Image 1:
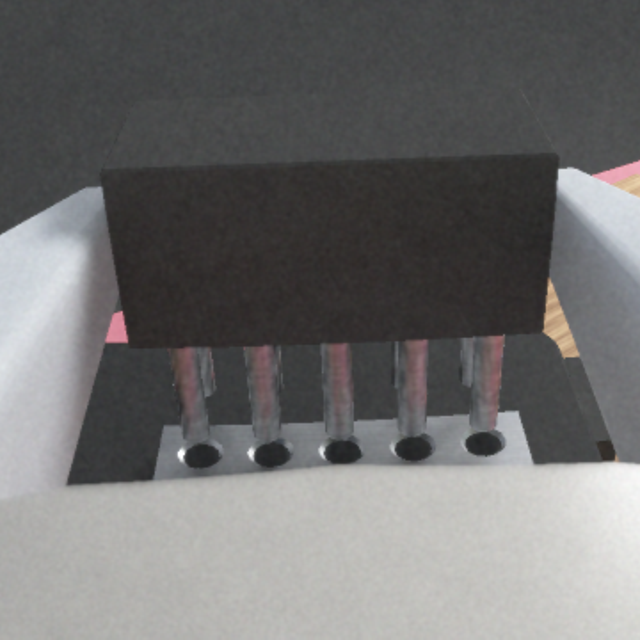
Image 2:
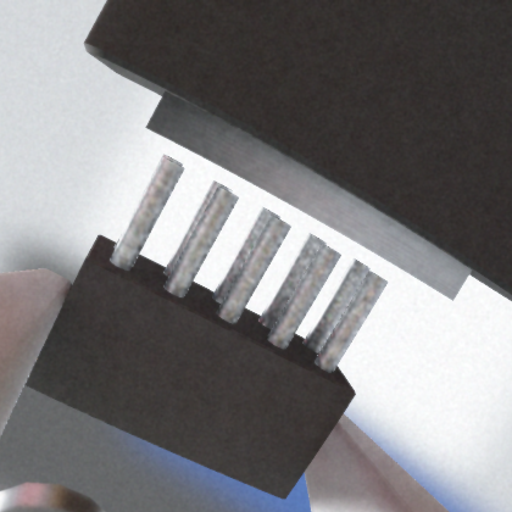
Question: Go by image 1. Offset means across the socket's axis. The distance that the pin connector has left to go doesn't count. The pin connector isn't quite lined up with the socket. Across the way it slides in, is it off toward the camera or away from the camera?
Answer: away
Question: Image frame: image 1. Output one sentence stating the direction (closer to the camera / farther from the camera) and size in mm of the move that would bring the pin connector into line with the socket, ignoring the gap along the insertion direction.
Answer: Move it 8.0 mm closer to the camera.
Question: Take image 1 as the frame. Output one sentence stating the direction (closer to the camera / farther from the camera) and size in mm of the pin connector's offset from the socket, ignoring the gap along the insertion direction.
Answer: The pin connector is 8.0 mm farther from the camera.
